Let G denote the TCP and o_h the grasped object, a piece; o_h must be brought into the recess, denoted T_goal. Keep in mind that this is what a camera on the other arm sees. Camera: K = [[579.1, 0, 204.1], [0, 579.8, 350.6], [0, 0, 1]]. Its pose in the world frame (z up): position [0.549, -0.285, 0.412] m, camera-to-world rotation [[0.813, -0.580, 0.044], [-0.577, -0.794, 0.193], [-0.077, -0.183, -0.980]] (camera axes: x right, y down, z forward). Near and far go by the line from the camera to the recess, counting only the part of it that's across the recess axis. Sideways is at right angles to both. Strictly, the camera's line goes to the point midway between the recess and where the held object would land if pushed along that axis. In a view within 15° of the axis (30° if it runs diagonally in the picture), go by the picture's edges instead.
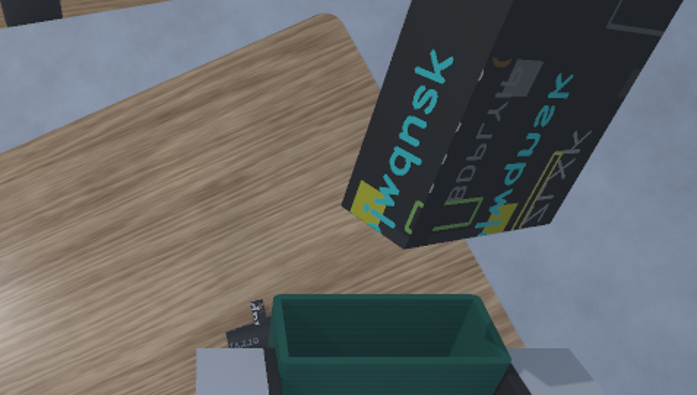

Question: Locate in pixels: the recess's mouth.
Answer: (385, 326)
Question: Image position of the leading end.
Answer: (450, 216)
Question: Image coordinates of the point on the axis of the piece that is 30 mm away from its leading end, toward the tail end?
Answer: (549, 9)
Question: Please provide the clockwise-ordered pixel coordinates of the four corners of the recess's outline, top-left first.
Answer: (280, 299), (473, 299), (502, 357), (288, 357)
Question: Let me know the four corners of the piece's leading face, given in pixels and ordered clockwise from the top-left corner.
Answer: (340, 206), (485, 190), (549, 224), (403, 250)
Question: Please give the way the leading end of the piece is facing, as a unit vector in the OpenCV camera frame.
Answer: [-0.17, 0.77, 0.61]
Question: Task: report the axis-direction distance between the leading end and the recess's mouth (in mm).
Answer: 27 mm
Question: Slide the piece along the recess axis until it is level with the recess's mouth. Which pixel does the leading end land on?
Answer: (409, 332)
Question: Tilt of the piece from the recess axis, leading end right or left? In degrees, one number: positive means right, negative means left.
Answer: -6
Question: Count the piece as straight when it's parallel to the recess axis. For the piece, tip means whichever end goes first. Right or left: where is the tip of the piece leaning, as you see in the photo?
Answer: left
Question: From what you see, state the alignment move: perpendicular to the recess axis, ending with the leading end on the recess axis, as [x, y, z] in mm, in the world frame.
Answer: [-2.7, 3.7, -0.6]
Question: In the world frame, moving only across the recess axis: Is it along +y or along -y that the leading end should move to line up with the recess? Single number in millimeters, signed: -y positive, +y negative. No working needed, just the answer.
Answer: -4
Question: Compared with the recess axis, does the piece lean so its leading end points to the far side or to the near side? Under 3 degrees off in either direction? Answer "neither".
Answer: near side
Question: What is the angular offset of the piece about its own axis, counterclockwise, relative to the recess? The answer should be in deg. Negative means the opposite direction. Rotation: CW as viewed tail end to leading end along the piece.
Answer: 30
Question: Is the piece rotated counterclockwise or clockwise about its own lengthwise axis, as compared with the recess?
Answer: counterclockwise
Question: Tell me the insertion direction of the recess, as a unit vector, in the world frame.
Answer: [-0.37, -0.41, -0.83]
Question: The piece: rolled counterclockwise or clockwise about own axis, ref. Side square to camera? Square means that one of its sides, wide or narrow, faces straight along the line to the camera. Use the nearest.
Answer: clockwise
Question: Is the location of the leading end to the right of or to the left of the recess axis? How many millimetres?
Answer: right, 5 mm
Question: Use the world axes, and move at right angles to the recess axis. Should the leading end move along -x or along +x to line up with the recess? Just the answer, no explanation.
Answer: -x
